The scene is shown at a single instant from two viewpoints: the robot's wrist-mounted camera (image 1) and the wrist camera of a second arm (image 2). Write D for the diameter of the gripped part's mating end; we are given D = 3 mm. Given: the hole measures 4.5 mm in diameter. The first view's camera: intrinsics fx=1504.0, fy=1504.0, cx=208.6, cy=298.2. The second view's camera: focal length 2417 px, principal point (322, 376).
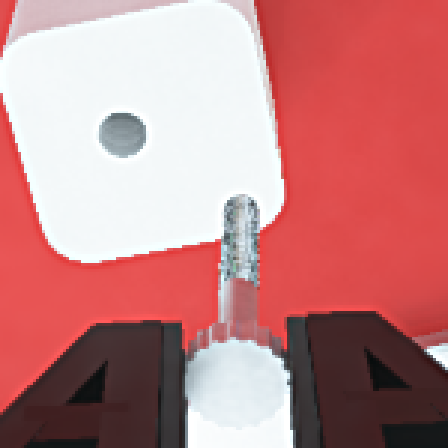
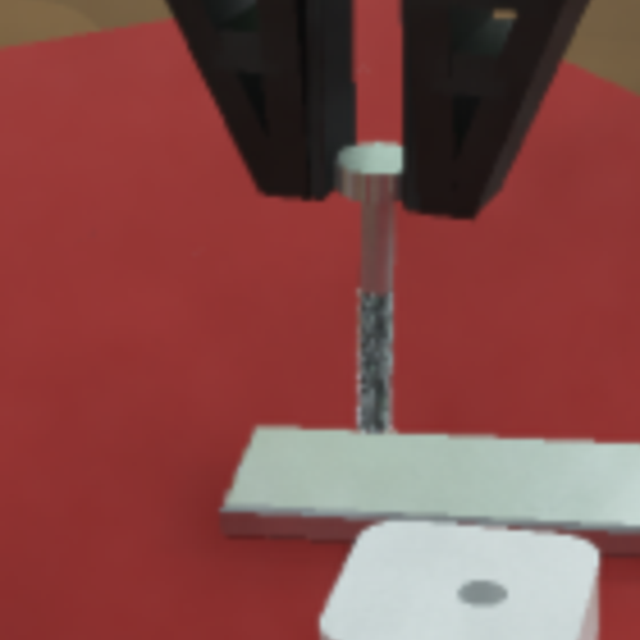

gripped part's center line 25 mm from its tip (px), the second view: (378, 161)
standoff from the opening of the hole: 14.6 mm
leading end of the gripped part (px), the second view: (374, 427)
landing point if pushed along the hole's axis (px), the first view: (236, 131)
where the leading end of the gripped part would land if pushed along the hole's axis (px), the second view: (376, 573)
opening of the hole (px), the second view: (482, 593)
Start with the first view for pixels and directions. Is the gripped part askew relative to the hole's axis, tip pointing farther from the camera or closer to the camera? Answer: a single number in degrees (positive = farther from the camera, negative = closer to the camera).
1.0
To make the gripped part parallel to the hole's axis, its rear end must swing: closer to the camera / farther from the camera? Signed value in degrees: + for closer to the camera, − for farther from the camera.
-1.0
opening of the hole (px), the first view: (122, 135)
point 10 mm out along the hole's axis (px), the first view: (118, 187)
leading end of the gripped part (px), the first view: (241, 209)
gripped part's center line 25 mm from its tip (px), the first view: (235, 382)
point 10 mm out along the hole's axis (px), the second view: (482, 493)
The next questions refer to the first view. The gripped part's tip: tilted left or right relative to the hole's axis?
right
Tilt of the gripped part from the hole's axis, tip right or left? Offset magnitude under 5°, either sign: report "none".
none
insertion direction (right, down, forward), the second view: [0.03, 0.91, 0.42]
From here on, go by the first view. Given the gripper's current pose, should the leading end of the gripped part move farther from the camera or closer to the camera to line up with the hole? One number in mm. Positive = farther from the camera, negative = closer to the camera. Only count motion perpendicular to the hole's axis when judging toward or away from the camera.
0.5
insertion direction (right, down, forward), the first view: [-0.01, -0.52, 0.85]
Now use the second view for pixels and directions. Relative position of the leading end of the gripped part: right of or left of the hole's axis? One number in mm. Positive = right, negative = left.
-9.4
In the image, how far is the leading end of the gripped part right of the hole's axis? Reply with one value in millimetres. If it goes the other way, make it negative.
-9.4
